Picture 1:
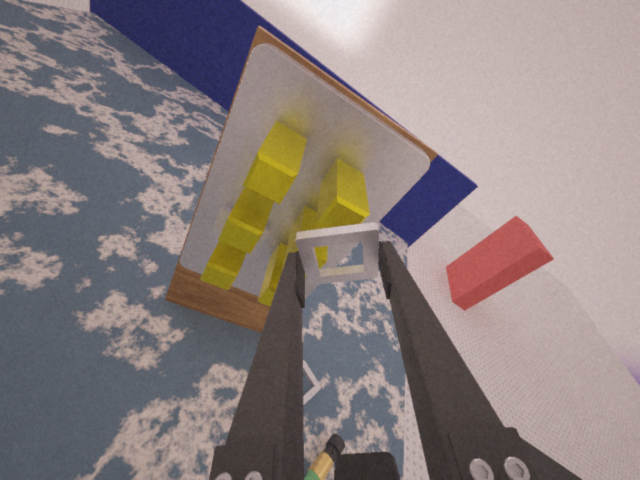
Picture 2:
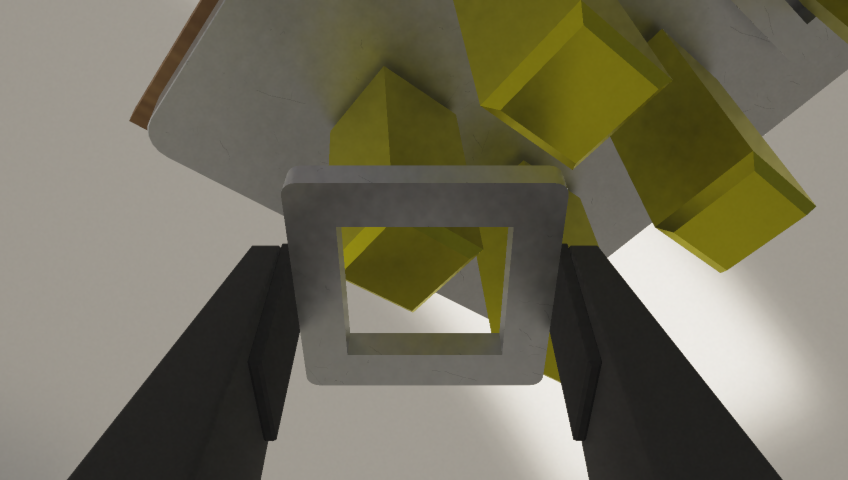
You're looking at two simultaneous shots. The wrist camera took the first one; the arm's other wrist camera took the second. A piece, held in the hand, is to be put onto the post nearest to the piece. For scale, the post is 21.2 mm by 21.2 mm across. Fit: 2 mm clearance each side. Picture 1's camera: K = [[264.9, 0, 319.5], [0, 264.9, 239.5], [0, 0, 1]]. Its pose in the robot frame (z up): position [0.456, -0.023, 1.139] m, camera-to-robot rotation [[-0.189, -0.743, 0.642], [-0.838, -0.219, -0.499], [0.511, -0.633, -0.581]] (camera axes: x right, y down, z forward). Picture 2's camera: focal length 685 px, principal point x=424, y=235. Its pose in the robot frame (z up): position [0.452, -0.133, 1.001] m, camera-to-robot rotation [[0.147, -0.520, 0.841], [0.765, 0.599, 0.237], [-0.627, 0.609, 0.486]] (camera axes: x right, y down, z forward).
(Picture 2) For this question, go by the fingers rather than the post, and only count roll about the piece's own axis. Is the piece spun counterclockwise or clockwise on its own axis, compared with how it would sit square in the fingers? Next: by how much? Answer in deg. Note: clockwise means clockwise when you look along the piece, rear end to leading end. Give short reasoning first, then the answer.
Across its leading end, its midline runs from x=300, y=274 to x=549, y=274
Square in the fingers, that would run from x=300, y=274 to x=549, y=274
So it's rolled about 0°
Final answer: 0°

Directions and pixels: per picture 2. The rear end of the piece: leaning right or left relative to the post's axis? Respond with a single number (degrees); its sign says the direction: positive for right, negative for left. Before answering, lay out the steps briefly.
Leading end at x=424, y=274
10 mm back along its center line: x=424, y=316
If it were straight, that would be at x=429, y=322
The difference has a component of 4.7 px left
At about 6.77 px/mm, that's 4.7 / 6.77 = 0.7 mm
Its rear end leans asin(0.7 / 10) = 4° that way, so its leading end points right
Final answer: -4

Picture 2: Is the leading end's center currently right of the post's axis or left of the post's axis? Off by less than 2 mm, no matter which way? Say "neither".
Right

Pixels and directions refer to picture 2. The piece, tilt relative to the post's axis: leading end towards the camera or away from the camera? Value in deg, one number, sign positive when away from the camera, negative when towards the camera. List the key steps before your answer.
If it were straight, the piece would be seen about 46° from end-on
It's seen about 38° from end-on
Its rear end leans 46 - 38 = 8° towards the camera, so its leading end points away from the camera
Final answer: 8

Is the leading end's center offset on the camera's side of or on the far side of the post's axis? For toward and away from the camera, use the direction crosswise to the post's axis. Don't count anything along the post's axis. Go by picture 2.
Camera's side

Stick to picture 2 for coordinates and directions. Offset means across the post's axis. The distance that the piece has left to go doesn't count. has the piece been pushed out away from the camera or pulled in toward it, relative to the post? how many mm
pulled in toward the camera, 11.1 mm

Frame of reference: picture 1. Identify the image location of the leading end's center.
x=339, y=252

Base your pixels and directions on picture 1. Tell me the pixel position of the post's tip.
x=342, y=220

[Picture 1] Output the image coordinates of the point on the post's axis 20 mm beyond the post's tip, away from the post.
x=342, y=245

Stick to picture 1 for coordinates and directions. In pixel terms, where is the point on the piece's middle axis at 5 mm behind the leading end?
x=340, y=260

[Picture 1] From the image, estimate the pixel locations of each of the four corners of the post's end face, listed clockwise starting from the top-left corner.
x=337, y=202, x=364, y=217, x=346, y=237, x=320, y=224

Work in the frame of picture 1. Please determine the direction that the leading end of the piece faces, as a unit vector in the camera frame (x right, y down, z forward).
[-0.04, -0.73, 0.68]

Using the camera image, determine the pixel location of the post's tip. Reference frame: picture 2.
x=404, y=267

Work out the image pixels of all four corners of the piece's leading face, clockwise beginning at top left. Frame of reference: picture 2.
x=285, y=164, x=564, y=164, x=537, y=363, x=311, y=363

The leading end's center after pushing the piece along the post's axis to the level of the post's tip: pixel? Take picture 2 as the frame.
x=419, y=220

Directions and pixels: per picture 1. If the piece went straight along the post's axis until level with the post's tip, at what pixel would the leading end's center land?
x=339, y=237

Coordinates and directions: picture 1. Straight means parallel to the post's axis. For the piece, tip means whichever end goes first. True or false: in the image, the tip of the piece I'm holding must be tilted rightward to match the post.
True

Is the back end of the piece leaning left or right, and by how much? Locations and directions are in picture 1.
Right, 5°
